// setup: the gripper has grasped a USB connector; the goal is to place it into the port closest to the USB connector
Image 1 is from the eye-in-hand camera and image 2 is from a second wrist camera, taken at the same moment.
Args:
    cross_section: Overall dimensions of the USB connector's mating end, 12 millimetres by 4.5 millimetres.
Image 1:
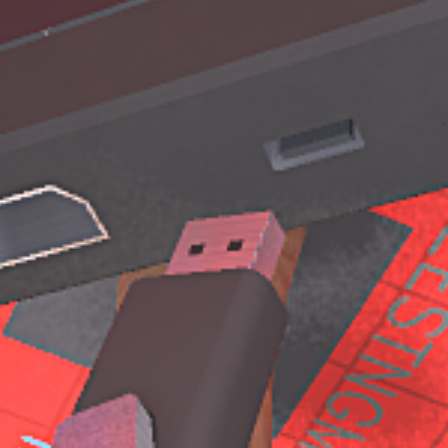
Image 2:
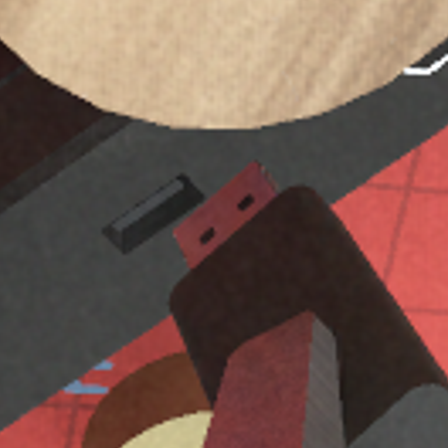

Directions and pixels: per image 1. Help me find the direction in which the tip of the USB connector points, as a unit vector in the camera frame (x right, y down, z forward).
[0.34, -0.53, 0.78]
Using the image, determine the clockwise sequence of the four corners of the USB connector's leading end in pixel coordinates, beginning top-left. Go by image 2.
(170, 230), (255, 157), (278, 183), (195, 256)
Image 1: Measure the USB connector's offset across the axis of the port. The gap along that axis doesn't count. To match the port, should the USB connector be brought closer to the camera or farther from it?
Closer
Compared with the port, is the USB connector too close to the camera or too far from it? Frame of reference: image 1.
Too far
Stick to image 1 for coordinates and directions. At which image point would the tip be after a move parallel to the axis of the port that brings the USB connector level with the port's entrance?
(242, 176)
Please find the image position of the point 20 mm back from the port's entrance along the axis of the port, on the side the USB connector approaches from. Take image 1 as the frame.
(308, 253)
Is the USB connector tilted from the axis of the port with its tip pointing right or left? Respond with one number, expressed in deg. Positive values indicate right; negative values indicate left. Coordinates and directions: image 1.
11
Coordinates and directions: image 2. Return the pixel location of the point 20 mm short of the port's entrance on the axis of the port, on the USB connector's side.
(162, 329)
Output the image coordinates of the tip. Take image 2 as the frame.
(225, 207)
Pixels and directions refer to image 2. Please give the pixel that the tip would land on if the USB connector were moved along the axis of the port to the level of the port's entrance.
(217, 155)
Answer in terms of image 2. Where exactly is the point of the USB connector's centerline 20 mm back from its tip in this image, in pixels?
(278, 305)
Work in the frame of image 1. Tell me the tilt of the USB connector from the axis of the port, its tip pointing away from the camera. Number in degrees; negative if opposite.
-5
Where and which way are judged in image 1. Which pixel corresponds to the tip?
(236, 228)
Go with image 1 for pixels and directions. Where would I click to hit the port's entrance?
(313, 145)
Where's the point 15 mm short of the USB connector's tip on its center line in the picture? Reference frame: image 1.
(200, 319)
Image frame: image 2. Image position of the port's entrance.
(153, 214)
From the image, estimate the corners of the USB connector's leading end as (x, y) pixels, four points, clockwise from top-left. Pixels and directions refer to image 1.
(186, 219), (272, 209), (286, 236), (201, 246)
